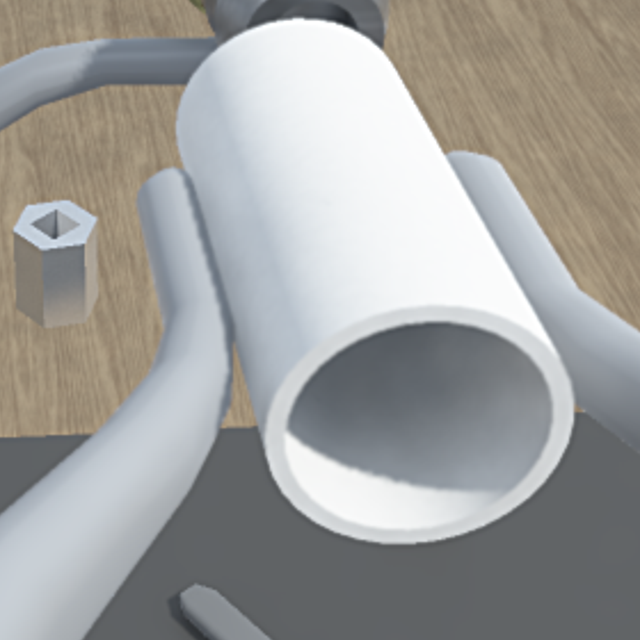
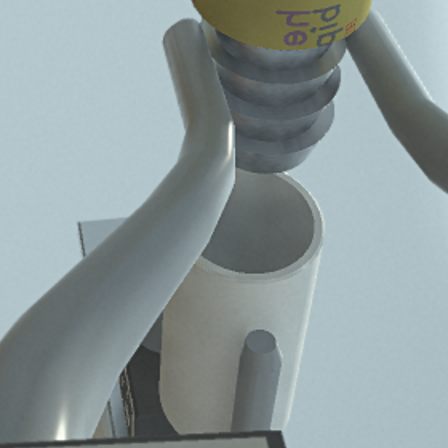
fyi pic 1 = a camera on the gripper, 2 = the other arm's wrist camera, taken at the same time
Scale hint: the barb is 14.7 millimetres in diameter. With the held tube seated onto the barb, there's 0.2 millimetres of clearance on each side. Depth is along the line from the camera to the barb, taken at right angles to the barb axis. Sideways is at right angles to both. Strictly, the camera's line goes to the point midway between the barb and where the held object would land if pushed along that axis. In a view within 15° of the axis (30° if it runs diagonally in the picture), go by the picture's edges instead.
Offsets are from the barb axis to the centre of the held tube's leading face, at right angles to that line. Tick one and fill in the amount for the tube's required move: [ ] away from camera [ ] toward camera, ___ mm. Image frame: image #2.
Away from camera, 4.2 mm

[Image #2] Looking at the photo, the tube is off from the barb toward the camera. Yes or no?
Yes
